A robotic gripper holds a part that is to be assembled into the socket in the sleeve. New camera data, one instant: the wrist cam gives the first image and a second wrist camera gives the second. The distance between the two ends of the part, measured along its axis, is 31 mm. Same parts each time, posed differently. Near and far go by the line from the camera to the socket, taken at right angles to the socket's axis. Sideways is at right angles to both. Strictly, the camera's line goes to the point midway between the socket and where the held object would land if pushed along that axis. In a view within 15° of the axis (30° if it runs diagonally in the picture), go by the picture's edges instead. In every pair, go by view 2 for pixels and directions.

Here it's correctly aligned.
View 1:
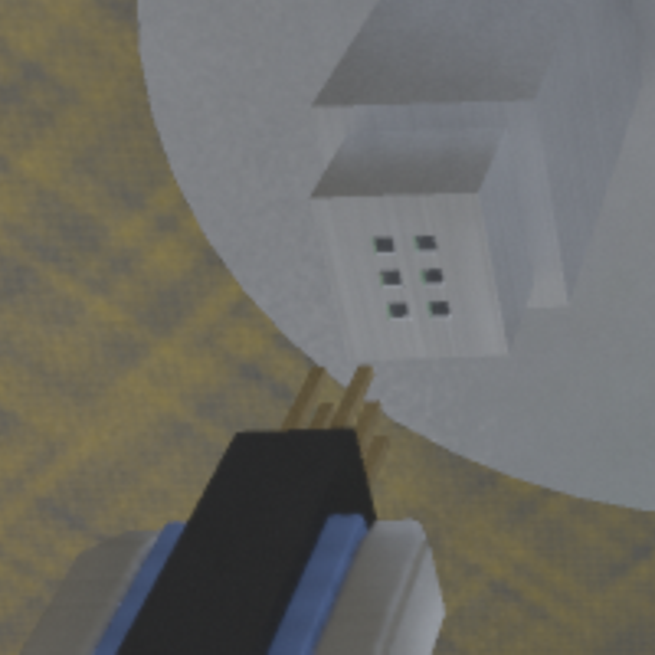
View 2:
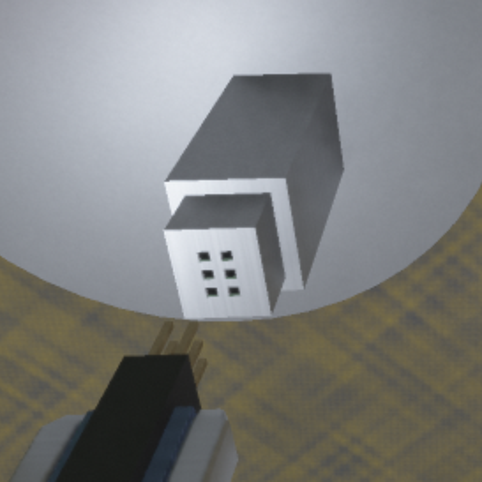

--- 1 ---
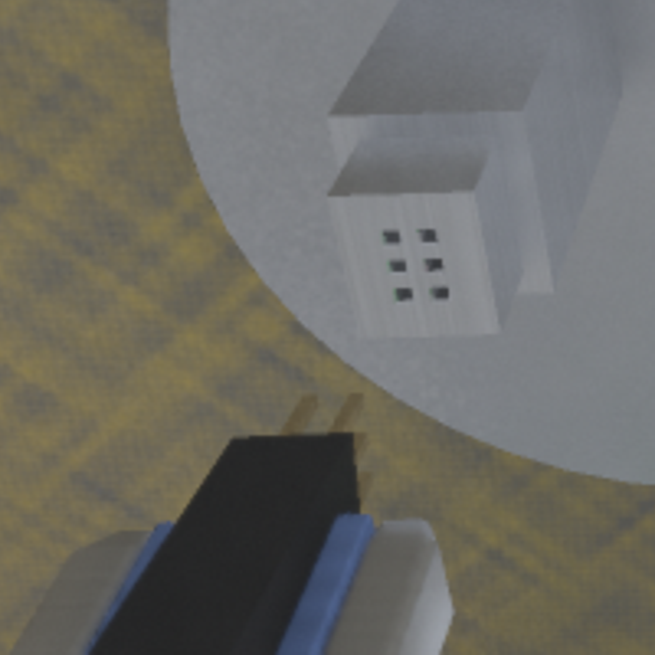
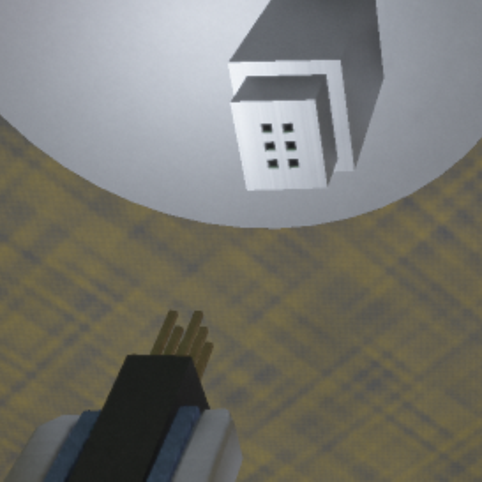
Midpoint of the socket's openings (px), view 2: (280, 146)

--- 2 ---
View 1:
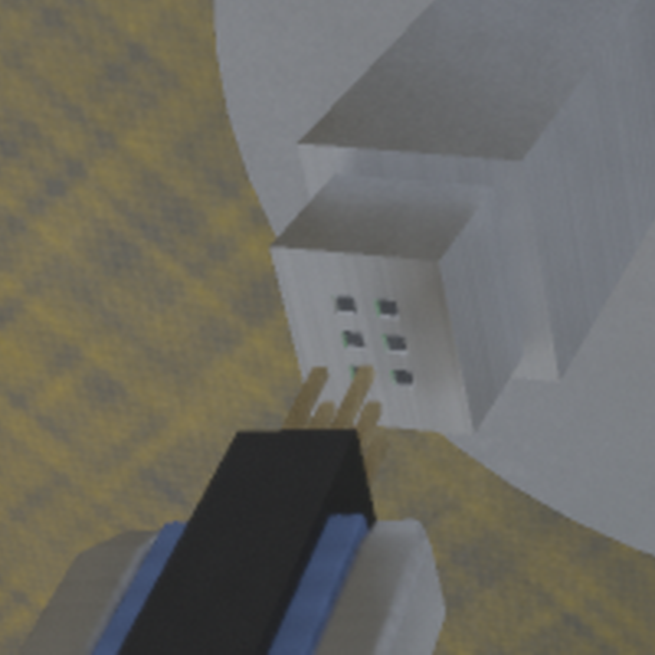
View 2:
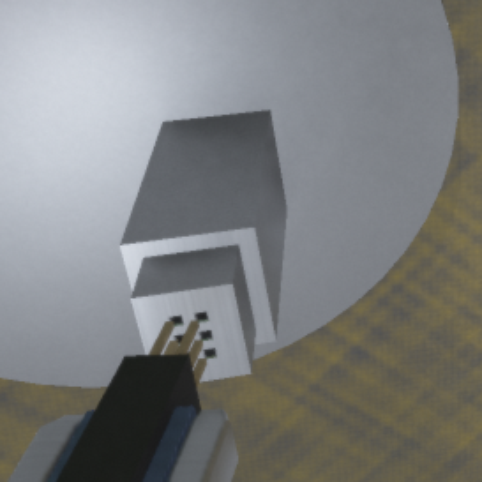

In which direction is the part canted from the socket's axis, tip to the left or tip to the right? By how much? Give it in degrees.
10° right
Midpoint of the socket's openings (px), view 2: (193, 337)

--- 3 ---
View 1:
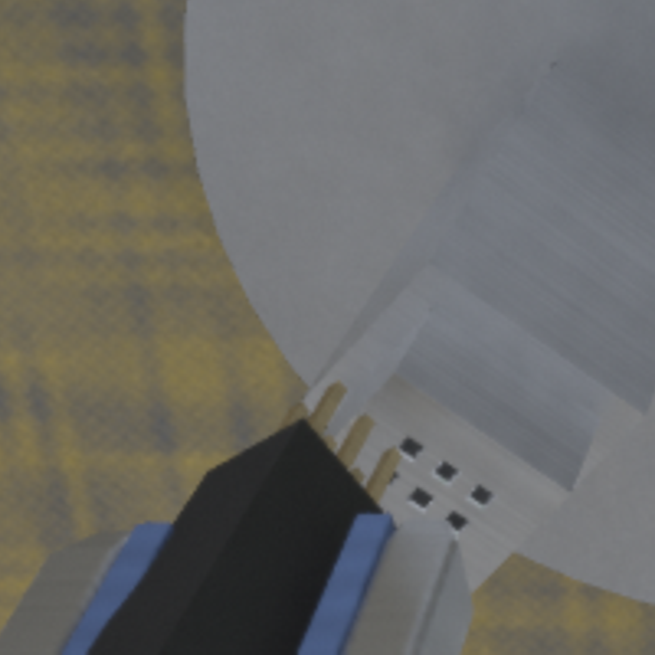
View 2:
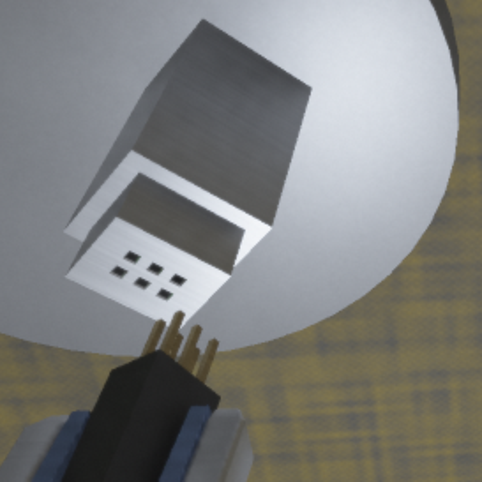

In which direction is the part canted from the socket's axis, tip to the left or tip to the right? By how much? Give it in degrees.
2° right
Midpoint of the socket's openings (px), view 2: (148, 276)

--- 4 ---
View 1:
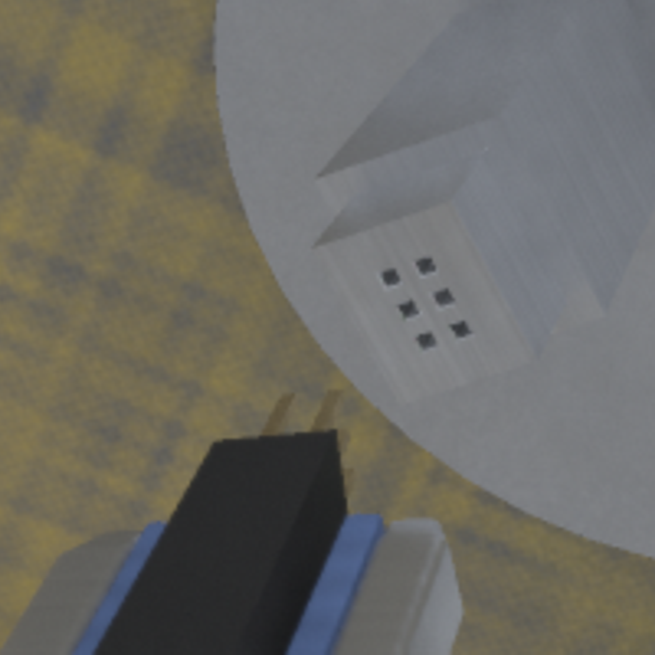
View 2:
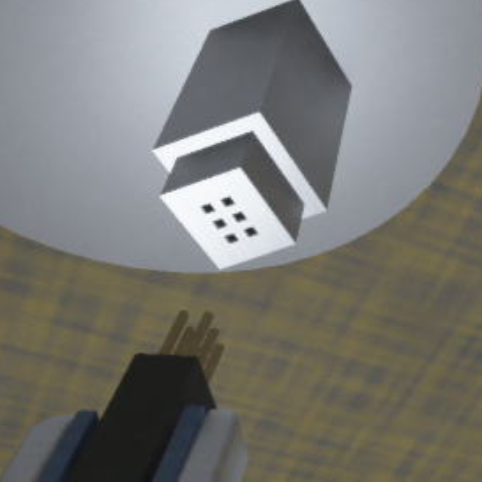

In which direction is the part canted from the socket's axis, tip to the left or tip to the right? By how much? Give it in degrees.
6° right
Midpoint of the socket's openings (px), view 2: (229, 220)

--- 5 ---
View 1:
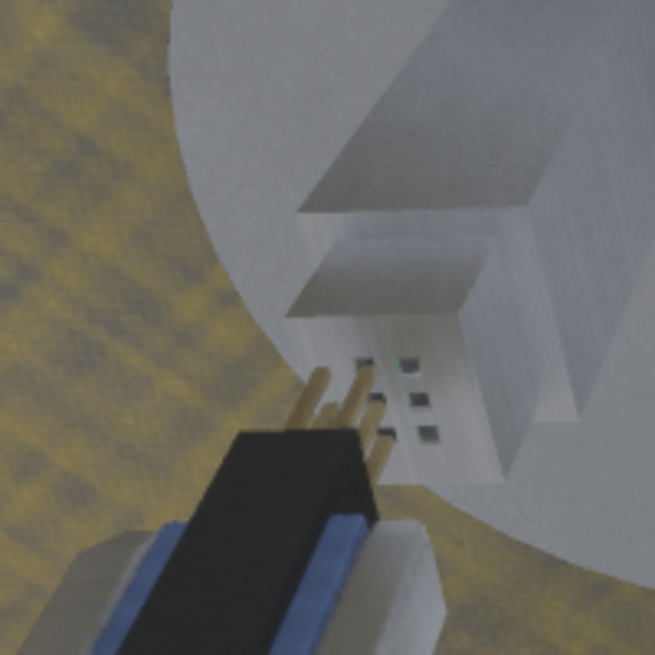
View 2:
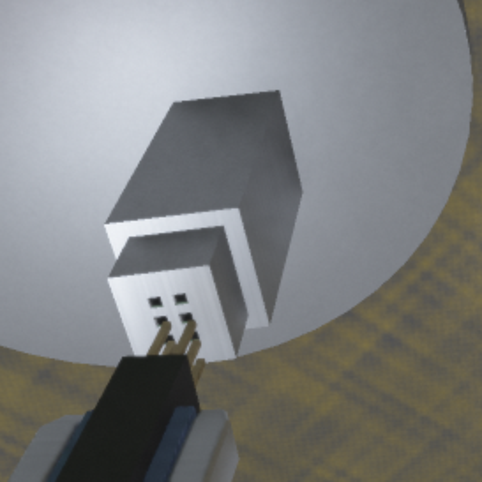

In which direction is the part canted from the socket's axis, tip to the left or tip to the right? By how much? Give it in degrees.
4° right
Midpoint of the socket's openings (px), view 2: (173, 319)
